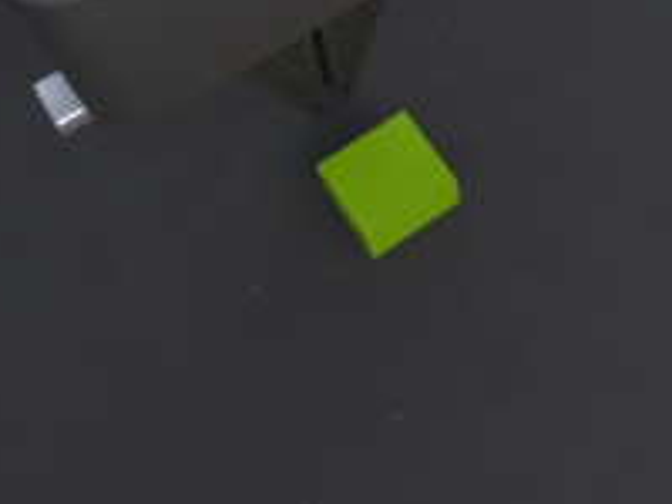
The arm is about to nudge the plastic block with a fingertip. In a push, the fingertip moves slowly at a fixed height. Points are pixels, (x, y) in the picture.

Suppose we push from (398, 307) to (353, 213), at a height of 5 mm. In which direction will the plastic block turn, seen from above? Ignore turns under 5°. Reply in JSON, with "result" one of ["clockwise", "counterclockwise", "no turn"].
{"result": "clockwise"}

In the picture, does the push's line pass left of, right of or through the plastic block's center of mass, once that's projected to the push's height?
Left of it

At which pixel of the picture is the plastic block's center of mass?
(388, 183)

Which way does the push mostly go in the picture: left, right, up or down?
up
